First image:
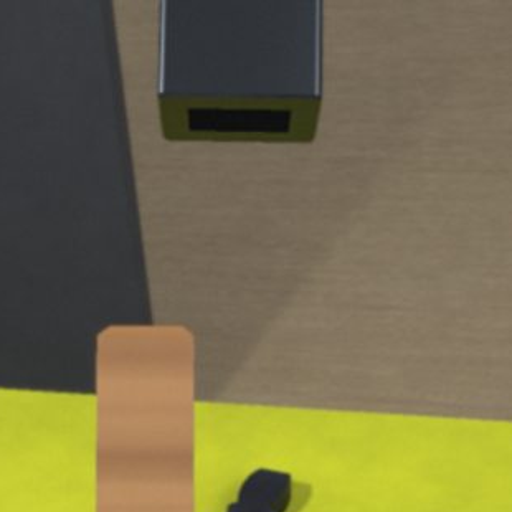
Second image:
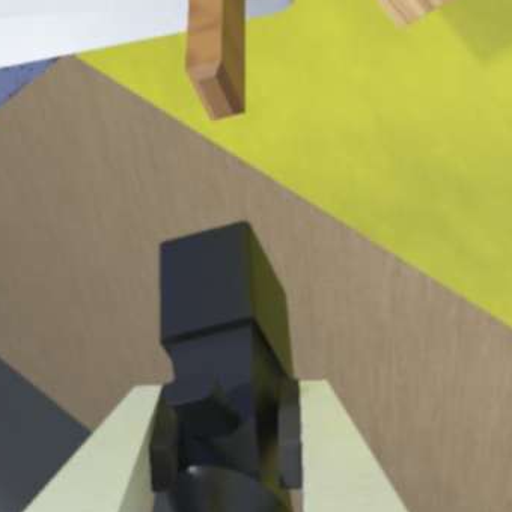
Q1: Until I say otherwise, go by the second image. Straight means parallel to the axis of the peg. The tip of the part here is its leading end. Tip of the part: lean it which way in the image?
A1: Right
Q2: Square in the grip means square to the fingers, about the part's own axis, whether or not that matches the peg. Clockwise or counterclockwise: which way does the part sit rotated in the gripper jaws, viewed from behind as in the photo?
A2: Counterclockwise
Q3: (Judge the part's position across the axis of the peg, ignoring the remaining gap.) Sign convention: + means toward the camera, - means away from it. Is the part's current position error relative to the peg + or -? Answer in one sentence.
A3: The error is -.
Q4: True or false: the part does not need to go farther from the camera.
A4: True
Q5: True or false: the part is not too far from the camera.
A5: False
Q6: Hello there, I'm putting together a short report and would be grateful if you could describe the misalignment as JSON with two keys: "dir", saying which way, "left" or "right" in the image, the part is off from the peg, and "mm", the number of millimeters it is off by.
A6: {"dir": "right", "mm": 1.5}
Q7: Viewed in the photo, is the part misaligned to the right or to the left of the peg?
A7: Right
